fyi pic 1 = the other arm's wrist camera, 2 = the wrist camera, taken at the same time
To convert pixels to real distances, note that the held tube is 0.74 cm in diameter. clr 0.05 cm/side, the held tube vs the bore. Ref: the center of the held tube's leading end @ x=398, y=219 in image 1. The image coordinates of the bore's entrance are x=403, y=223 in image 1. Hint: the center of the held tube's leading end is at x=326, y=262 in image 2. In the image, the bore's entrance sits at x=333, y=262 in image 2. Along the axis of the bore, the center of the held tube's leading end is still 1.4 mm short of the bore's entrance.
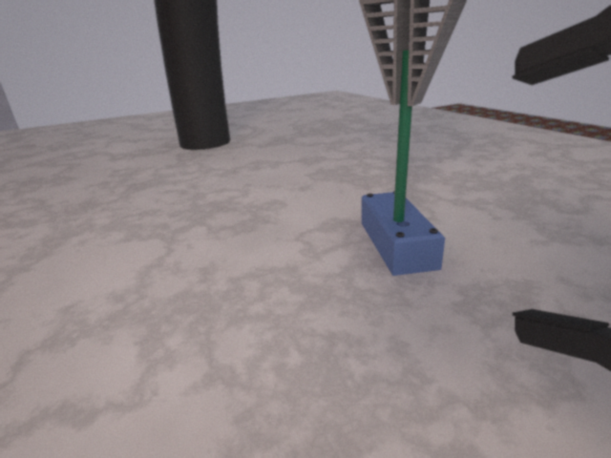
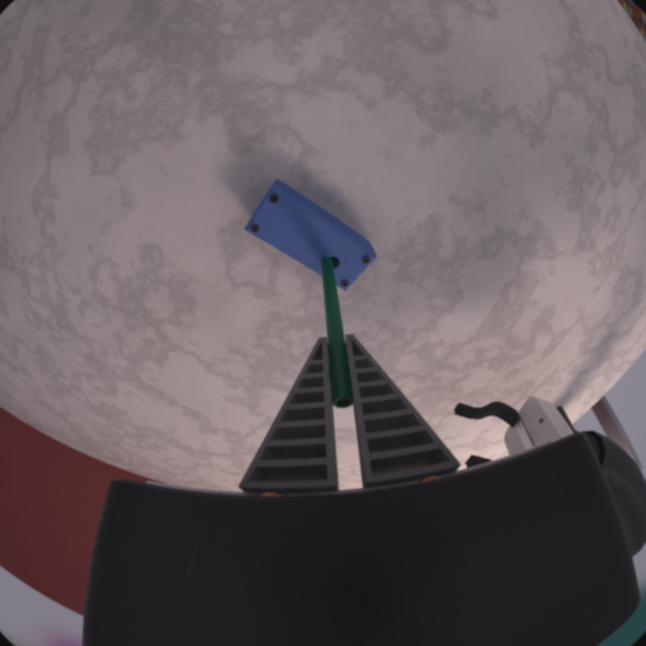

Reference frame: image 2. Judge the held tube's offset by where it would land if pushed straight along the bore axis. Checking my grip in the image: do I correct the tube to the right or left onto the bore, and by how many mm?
Right, 4.1 mm
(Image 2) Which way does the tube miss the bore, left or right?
left
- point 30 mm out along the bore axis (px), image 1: x=405, y=181
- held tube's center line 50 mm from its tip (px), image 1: x=403, y=146
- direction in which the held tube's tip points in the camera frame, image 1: [0.06, 0.89, 0.46]
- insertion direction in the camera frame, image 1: [0.06, 0.89, 0.45]
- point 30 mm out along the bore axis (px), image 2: x=336, y=287
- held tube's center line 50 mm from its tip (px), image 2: x=332, y=309
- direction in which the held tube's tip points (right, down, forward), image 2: [-0.04, -0.63, 0.78]
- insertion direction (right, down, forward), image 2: [-0.03, -0.63, 0.78]
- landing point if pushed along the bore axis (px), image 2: x=326, y=261
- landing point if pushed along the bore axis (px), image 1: x=398, y=221
